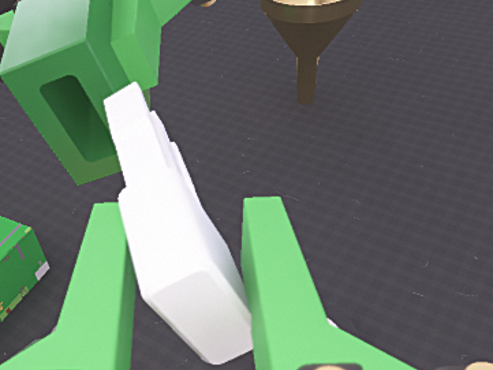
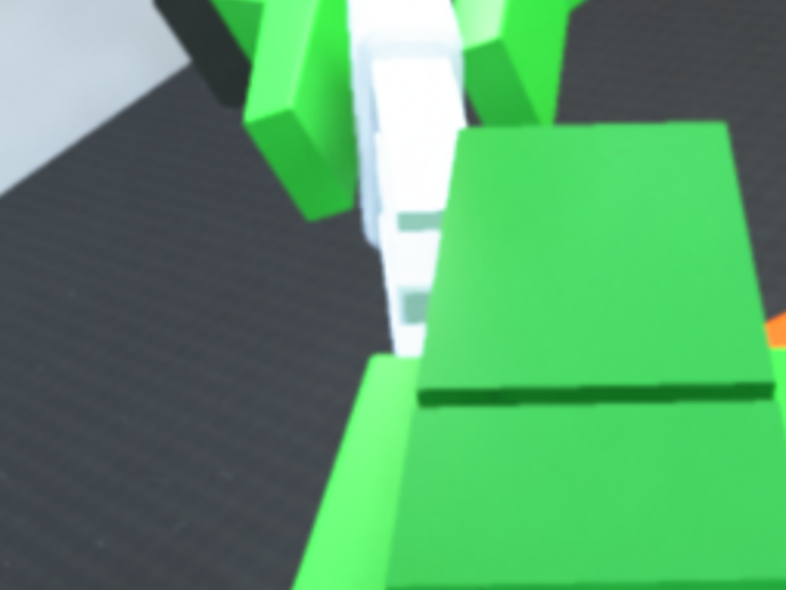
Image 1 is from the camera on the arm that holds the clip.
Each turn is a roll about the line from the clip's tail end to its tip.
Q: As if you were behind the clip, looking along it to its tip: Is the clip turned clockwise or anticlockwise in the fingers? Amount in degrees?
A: Anticlockwise, 24°
